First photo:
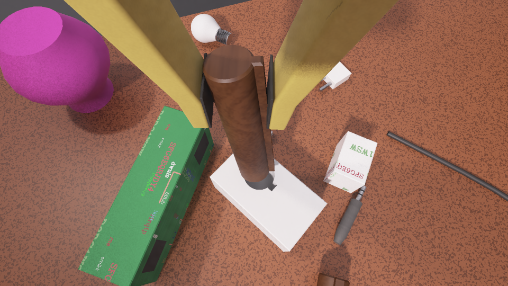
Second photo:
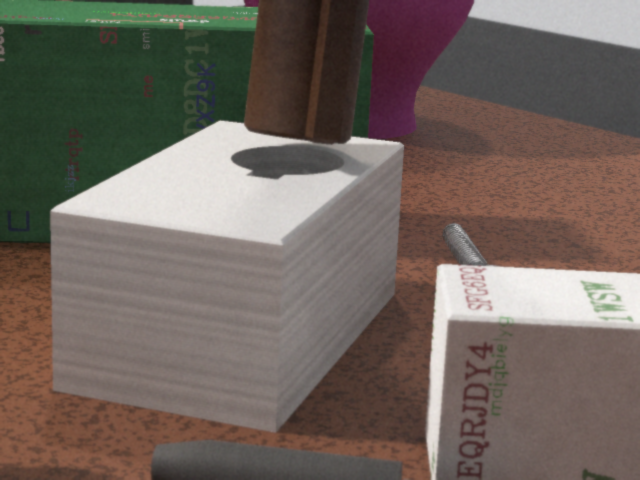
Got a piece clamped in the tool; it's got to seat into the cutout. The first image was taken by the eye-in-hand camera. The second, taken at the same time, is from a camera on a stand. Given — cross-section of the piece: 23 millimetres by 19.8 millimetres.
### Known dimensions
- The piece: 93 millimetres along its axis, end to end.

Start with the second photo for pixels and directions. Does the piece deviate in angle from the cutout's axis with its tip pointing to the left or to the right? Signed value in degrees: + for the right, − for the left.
-5

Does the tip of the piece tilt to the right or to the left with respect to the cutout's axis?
Left

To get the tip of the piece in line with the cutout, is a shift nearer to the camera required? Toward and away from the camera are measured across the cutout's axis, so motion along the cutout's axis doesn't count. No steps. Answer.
Yes

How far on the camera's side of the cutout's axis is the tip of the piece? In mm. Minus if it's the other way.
-3.9

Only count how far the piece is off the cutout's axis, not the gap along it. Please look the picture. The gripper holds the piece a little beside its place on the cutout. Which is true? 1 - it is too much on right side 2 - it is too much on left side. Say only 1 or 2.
1

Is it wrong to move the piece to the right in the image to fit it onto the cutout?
Yes

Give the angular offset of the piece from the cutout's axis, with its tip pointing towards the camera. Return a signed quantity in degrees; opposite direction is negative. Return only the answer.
10

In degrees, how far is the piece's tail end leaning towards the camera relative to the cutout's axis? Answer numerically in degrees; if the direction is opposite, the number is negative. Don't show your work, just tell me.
-10

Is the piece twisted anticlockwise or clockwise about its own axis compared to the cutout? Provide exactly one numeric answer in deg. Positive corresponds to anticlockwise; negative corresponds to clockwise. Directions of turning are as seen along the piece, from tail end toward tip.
41
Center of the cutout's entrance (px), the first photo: (259, 174)
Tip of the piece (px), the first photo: (254, 168)
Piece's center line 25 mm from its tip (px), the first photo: (250, 150)
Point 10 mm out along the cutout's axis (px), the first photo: (259, 170)
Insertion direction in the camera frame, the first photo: [-0.02, 0.38, 0.93]
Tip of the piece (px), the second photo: (296, 136)
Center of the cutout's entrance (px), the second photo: (287, 159)
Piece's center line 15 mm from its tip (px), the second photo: (307, 55)
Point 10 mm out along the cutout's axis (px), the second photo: (289, 105)
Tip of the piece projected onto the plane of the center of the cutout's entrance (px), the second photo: (296, 154)
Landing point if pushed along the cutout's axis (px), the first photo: (254, 170)

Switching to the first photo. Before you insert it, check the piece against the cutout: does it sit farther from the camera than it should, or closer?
Farther
